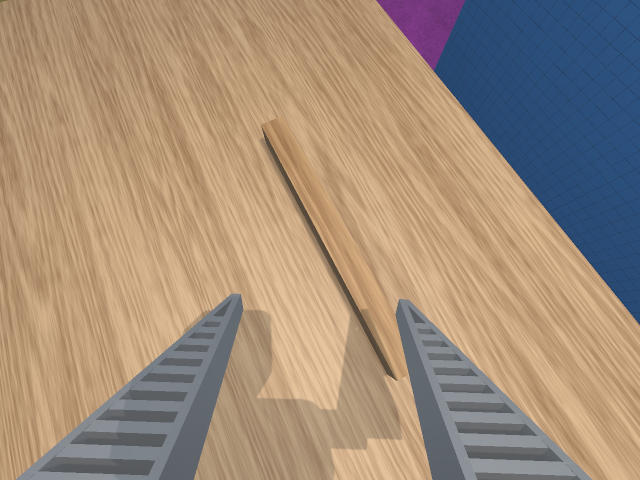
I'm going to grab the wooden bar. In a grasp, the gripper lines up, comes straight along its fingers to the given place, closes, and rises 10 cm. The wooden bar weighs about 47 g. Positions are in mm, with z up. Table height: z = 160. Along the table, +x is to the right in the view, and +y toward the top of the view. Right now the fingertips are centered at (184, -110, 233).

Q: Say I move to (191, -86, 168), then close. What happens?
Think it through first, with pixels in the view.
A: Open fingertips: (281, 273) and (378, 277)
Their height above the table: 8 mm
Way in: a finger hits the wooden bar at (389, 315).
Answer: A finger hits the wooden bar on the way in.

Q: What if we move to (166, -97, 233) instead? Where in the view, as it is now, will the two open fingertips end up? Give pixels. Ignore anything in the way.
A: (204, 271) and (354, 276)

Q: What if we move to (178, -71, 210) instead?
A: (249, 232) and (369, 236)

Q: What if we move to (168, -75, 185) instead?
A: (241, 252) and (346, 255)

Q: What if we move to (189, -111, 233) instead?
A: (254, 303) and (410, 308)
